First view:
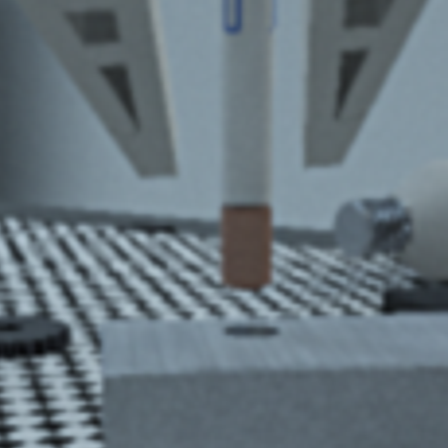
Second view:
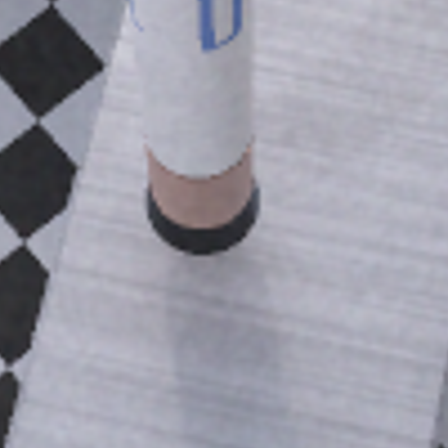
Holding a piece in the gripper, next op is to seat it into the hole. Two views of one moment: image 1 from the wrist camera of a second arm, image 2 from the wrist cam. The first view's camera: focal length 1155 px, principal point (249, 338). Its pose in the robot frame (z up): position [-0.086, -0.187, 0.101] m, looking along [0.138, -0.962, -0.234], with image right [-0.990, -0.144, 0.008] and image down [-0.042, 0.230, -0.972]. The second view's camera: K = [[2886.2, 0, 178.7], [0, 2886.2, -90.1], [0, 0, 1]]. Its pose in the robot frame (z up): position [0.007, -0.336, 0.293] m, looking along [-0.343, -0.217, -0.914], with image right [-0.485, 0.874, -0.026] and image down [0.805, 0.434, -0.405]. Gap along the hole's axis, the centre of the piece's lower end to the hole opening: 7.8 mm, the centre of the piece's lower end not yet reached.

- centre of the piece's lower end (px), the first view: (246, 286)
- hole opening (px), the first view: (251, 331)
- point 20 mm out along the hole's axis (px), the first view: (252, 214)
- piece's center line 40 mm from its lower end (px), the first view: (247, 42)
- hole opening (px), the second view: (202, 200)
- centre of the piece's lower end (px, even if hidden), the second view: (201, 182)
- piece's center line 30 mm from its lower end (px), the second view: (193, 54)
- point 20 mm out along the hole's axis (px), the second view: (197, 121)
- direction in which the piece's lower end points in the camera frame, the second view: [0.03, 0.40, 0.92]
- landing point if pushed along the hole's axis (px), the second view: (203, 211)
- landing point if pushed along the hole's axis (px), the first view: (246, 331)

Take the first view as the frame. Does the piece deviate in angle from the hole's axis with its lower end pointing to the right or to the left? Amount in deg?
right, 0.3°

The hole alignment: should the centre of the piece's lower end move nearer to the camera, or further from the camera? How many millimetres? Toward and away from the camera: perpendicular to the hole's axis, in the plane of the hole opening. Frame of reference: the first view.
0 mm
